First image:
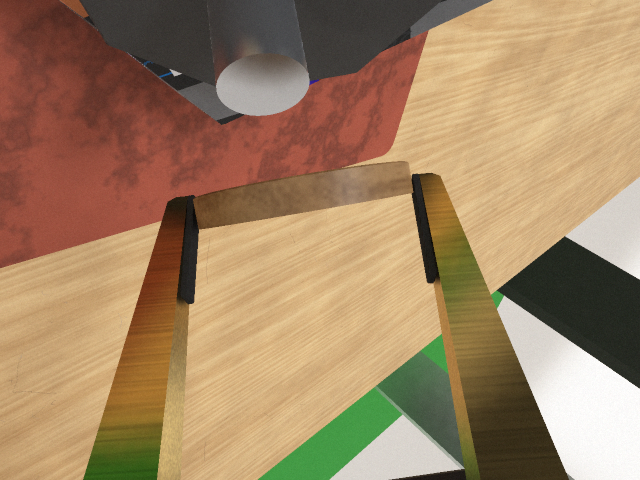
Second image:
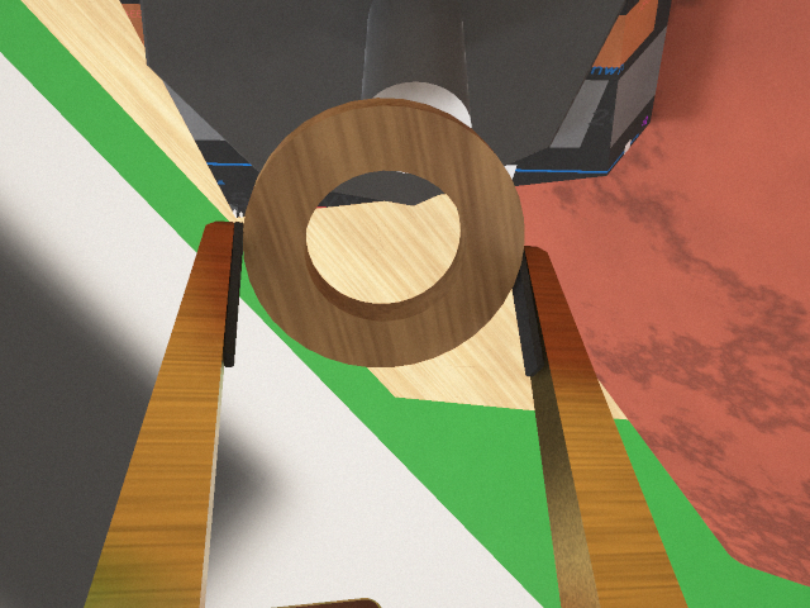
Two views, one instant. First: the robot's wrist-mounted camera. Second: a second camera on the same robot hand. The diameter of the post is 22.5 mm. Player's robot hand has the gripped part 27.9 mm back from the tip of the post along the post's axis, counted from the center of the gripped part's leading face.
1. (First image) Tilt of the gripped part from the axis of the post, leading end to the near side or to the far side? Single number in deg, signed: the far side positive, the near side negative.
-25.7

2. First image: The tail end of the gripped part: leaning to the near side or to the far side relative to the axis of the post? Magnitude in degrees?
far side, 25.7 degrees

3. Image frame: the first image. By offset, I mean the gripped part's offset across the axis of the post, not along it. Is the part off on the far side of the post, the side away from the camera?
No

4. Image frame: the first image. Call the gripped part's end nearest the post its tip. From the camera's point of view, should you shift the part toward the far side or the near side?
The far side

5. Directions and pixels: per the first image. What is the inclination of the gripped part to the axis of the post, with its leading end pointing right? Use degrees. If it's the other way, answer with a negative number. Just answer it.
-0.7
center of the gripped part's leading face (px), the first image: (301, 181)
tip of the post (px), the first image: (263, 87)
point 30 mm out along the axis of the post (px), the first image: (280, 197)
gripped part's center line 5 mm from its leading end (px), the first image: (305, 203)
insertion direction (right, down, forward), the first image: [-0.16, -0.92, 0.37]
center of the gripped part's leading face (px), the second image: (383, 235)
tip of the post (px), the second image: (415, 131)
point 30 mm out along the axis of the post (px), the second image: (414, 242)
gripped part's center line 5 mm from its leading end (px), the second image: (385, 246)
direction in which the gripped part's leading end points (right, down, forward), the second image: [-0.09, -0.47, 0.88]
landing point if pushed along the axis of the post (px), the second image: (388, 132)
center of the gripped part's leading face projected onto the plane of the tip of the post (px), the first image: (283, 78)

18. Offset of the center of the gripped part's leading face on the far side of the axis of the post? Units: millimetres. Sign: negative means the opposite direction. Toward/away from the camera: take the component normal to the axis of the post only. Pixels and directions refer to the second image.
0.6
